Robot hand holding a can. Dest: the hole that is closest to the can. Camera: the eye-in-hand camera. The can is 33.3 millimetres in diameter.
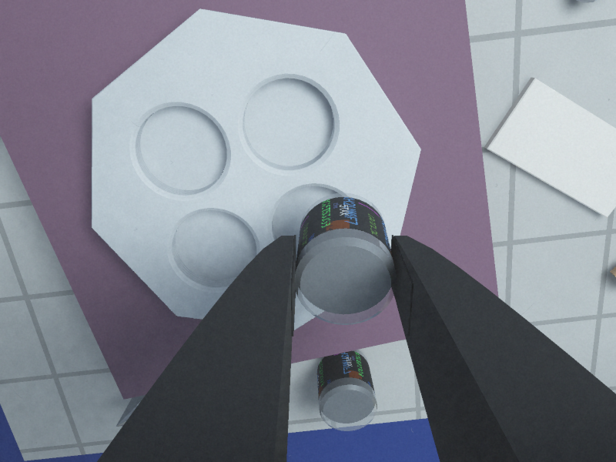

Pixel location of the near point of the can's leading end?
(337, 196)
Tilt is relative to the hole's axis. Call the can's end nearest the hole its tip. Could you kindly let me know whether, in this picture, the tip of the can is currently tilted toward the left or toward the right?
The tip is tilted toward the right.
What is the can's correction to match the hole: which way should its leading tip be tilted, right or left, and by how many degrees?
Left, 4 degrees
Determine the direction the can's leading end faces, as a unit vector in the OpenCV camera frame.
[0.04, -0.43, 0.90]
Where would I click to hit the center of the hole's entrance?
(314, 228)
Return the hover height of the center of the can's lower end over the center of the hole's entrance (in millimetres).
30 mm
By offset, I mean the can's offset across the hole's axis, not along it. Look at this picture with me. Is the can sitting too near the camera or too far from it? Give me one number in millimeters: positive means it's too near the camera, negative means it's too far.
+10 mm
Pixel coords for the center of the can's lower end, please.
(342, 230)
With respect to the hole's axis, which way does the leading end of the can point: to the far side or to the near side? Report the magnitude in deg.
Near side, 3 degrees
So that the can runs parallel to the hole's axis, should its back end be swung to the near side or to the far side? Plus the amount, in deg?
Near side, 3 degrees
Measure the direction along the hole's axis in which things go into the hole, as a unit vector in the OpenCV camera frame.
[-0.02, -0.38, 0.93]
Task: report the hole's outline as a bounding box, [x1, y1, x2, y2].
[272, 188, 357, 266]
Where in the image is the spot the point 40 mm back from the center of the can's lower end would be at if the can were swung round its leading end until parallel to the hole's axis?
(353, 277)
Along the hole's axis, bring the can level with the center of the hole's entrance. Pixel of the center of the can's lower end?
(336, 205)
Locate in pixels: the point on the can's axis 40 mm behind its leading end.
(345, 284)
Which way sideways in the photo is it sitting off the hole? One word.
right
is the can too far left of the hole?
no
